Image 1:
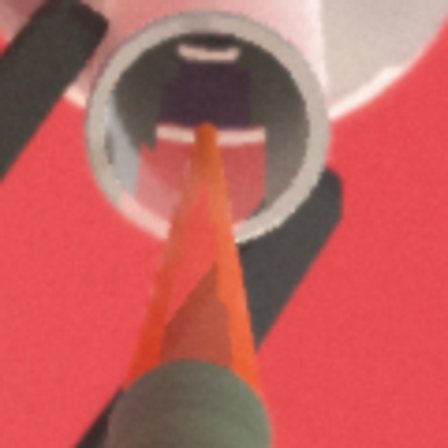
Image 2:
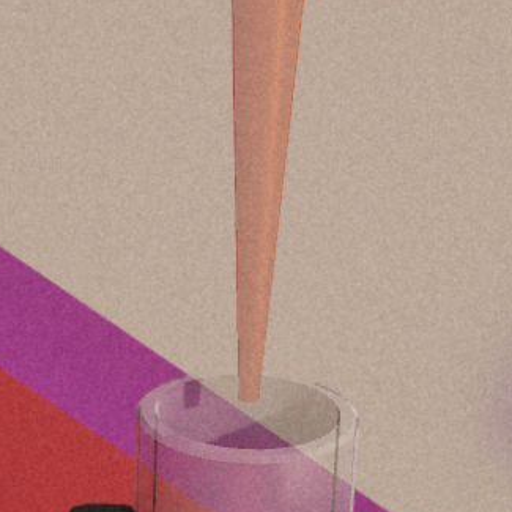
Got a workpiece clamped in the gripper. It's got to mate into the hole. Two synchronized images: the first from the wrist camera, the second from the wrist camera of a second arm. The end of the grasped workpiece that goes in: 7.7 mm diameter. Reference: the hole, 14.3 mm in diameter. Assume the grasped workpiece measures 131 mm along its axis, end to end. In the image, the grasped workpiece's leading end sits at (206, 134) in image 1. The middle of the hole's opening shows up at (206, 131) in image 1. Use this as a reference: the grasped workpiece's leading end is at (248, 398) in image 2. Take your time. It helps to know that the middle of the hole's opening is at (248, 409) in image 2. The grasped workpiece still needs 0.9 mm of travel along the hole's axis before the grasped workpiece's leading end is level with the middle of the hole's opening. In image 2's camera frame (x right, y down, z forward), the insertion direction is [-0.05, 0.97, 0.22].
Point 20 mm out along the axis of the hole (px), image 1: (201, 223)
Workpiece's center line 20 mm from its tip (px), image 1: (201, 228)
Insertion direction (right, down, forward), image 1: [0.01, -0.30, 0.95]
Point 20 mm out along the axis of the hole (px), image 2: (260, 154)
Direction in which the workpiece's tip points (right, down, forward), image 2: [-0.05, 0.97, 0.22]
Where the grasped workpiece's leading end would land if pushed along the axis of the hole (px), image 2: (248, 409)
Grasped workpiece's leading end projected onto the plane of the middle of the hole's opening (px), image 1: (206, 131)
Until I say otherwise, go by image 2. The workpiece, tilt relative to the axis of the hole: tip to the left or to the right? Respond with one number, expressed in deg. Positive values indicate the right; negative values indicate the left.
0
